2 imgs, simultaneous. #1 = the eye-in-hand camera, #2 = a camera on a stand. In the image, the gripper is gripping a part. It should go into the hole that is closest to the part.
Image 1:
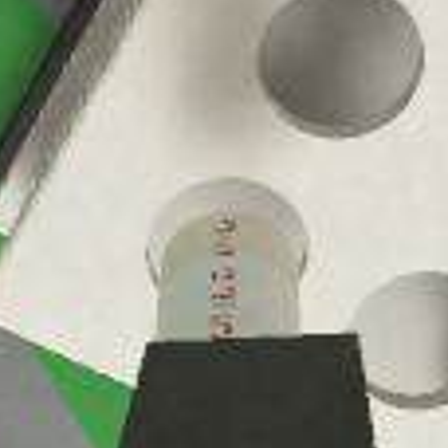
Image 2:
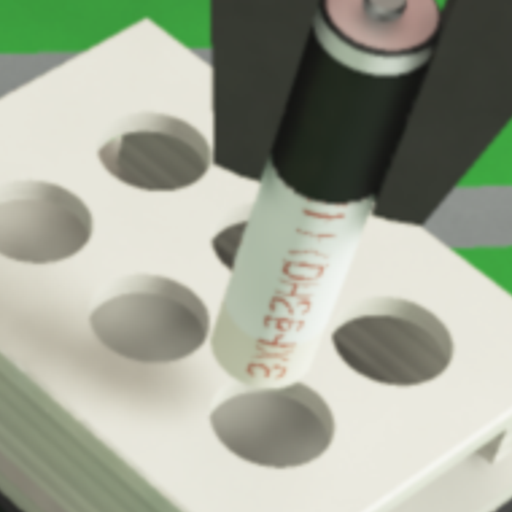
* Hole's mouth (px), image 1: [227, 251]
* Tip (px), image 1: [229, 268]
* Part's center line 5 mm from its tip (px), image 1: [228, 301]
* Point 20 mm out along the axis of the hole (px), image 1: [240, 371]
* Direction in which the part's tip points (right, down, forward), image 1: [0.00, -0.32, 0.95]
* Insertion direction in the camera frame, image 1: [-0.06, -0.26, 0.96]
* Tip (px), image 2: [260, 349]
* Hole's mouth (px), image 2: [272, 420]
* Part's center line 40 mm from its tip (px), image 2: [369, 45]
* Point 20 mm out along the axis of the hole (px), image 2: [313, 279]
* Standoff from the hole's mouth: 9.3 mm
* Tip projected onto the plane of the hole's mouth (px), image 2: [243, 412]
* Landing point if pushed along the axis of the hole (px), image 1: [224, 217]

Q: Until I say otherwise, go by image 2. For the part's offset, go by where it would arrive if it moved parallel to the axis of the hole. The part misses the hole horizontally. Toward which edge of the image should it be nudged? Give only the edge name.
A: right

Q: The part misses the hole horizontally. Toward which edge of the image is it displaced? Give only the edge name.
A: left

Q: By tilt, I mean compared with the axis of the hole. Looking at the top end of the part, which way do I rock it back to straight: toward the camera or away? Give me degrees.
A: Away from the camera, 4°

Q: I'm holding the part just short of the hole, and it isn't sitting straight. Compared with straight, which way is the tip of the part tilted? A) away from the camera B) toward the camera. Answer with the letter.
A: A

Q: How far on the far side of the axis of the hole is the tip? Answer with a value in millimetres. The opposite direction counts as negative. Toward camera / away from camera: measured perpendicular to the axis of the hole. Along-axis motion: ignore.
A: 0.0

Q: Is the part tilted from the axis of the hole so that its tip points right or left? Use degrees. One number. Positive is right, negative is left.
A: -3

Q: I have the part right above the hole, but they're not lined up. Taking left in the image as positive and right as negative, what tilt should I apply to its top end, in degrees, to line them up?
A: 3°

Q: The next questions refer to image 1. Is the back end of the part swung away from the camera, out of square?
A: Yes

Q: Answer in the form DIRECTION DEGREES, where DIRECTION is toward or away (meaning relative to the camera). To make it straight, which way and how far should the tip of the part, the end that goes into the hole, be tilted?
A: away 3
